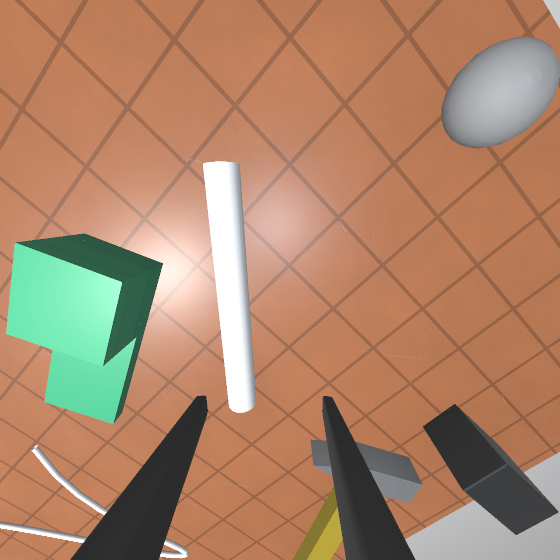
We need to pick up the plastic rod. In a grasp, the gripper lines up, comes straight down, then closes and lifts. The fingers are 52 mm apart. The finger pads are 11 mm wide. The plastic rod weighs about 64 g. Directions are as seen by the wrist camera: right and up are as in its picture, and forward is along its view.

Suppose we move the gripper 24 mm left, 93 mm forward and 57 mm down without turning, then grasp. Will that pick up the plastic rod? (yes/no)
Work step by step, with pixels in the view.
Open fingertips: (210, 417) and (273, 417)
Their height above the table: 16 mm
Way in: clear.
Between the pads: nothing. They close 6 mm to the side of it.
Answer: no

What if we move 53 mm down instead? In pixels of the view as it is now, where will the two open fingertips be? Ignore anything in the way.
(207, 520) and (322, 521)

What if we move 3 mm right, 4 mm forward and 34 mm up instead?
(215, 326) and (326, 326)
